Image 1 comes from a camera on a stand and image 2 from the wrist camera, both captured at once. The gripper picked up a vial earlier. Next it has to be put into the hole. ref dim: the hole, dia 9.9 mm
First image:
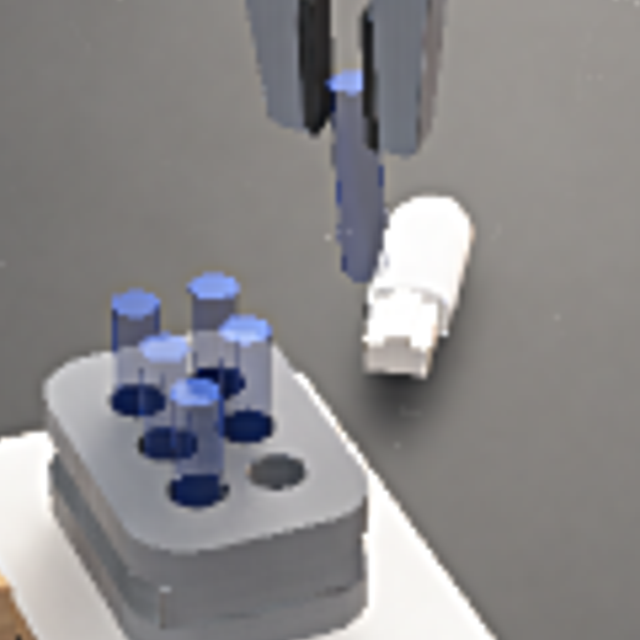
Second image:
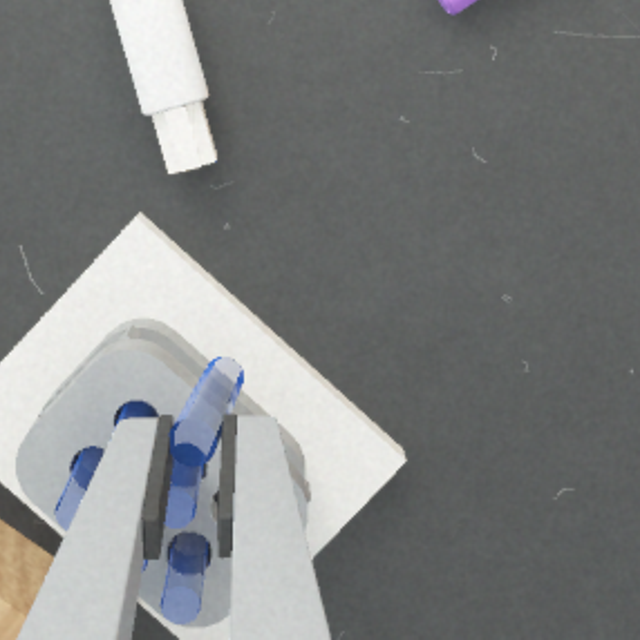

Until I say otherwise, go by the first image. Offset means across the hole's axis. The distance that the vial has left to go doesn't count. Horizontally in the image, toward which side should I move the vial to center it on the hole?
The left.
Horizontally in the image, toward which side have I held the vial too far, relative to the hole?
The right.
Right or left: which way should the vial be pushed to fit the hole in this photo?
It should be pushed to the left.
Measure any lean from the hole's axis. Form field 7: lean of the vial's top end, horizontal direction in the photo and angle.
Left, 4°
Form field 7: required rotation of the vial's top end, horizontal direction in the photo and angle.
Right, 4°
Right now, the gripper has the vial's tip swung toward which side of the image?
Right
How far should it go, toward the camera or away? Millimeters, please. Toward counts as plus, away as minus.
+33.6 mm
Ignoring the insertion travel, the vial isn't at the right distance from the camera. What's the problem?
It's too far from the camera.
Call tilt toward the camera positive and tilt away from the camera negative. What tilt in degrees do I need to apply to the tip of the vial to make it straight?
-4°
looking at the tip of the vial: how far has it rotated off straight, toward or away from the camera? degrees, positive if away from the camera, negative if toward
-4°
